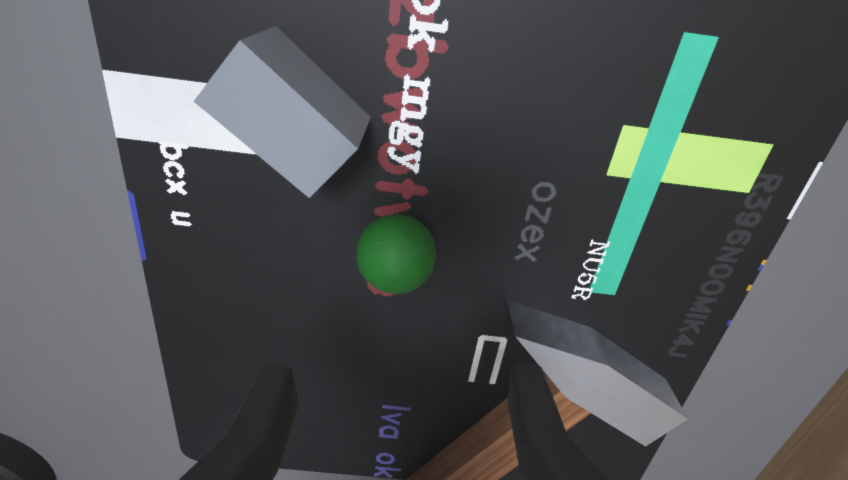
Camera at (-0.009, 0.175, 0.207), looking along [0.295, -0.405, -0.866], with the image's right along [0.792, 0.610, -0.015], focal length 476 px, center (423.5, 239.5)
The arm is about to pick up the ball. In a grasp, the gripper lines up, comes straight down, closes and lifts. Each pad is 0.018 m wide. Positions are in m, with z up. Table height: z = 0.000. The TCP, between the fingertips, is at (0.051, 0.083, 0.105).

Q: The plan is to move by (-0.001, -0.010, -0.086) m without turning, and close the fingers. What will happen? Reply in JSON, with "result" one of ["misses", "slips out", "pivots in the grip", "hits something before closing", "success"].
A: {"result": "success"}

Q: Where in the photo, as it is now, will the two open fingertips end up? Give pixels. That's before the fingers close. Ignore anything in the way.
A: (329, 256) and (467, 255)

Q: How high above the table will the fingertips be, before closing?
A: 0.019 m

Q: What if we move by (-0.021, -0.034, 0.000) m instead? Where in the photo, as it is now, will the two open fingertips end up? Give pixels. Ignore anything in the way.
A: (183, 418) and (384, 418)
